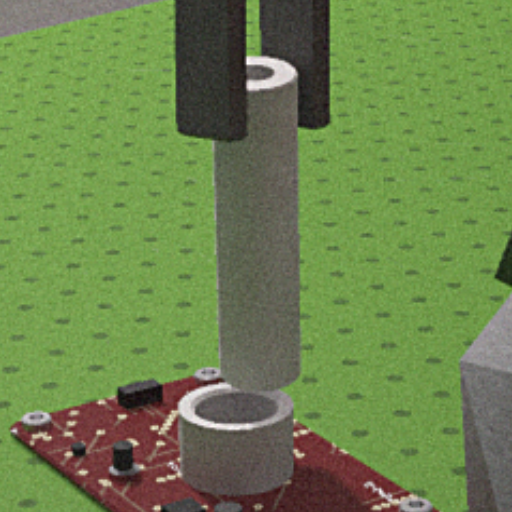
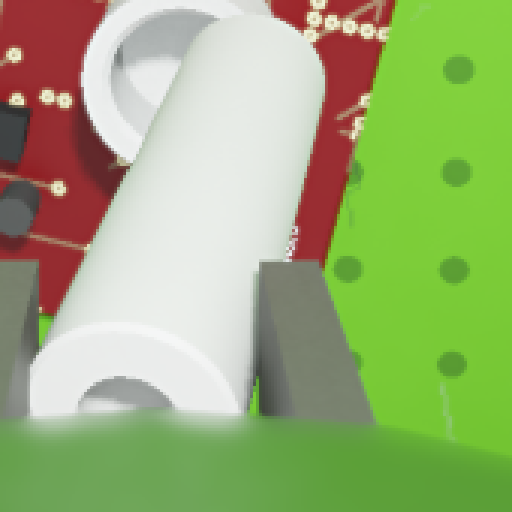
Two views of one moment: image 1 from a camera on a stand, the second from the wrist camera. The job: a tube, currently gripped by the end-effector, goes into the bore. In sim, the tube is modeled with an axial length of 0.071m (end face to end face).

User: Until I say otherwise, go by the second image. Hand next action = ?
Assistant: Swing the tube's tail end 4.9° right and 6.5° towards the camera, pivoting on its leading end. Shift the tube 9 mm left and 4 mm away from the camera. Then guide it straight in.
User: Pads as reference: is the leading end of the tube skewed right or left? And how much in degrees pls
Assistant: right, 11.7°
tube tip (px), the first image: (260, 370)
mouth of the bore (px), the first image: (236, 405)
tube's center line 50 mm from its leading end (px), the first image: (255, 164)
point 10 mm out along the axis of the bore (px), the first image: (235, 362)
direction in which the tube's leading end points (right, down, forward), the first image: [-0.01, 0.90, 0.44]
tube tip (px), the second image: (252, 82)
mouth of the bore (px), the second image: (180, 84)
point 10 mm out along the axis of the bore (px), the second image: (173, 108)
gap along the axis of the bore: 5 mm
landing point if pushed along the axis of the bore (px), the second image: (253, 71)
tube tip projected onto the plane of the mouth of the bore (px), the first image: (260, 390)
